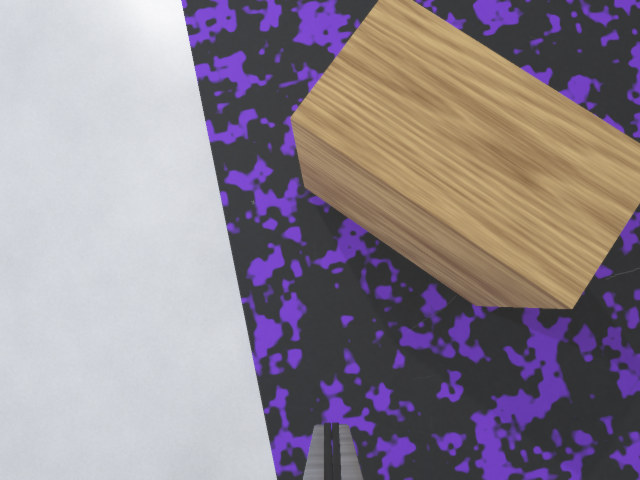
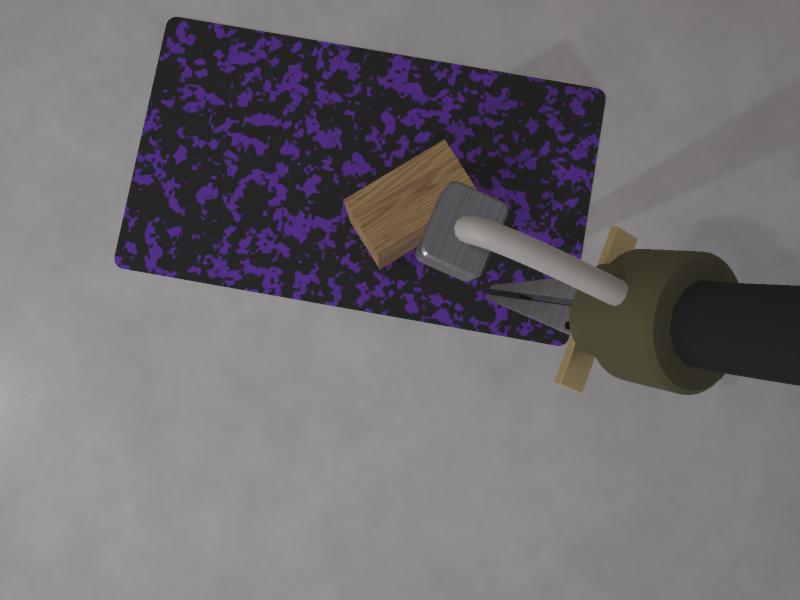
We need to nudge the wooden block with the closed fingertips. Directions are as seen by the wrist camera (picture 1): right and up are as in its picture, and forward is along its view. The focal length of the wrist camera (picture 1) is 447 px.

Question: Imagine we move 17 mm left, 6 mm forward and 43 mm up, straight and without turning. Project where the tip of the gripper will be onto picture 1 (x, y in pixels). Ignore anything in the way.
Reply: [276, 288]

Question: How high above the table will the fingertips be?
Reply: 36 mm

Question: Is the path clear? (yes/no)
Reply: yes

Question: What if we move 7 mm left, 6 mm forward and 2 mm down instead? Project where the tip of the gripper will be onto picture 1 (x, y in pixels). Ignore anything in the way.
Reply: [309, 433]
